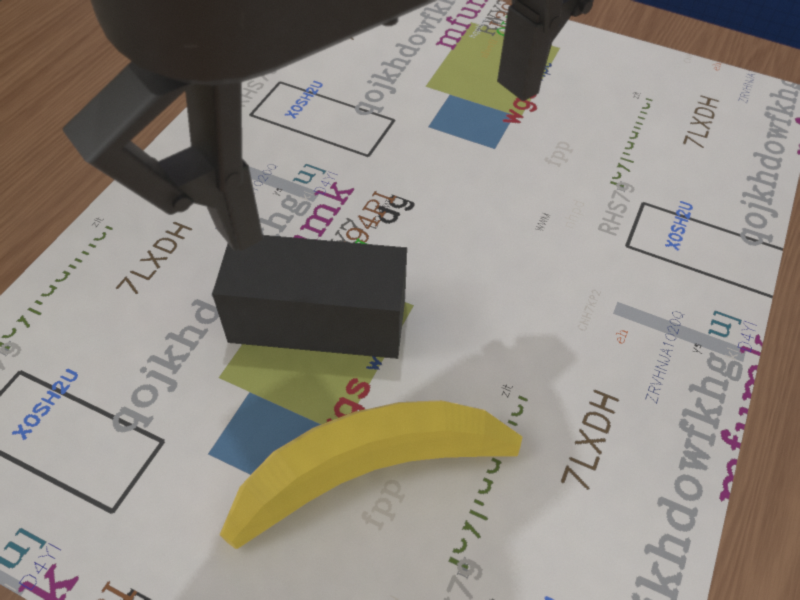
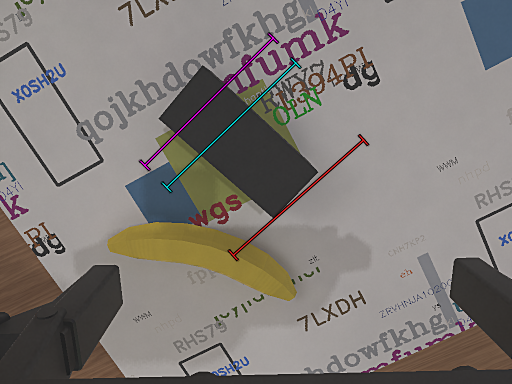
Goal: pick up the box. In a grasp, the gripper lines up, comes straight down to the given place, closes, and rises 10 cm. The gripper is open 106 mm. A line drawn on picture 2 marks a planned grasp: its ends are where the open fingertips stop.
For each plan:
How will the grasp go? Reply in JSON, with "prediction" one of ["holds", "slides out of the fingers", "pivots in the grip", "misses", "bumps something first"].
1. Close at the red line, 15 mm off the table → {"prediction": "bumps something first"}
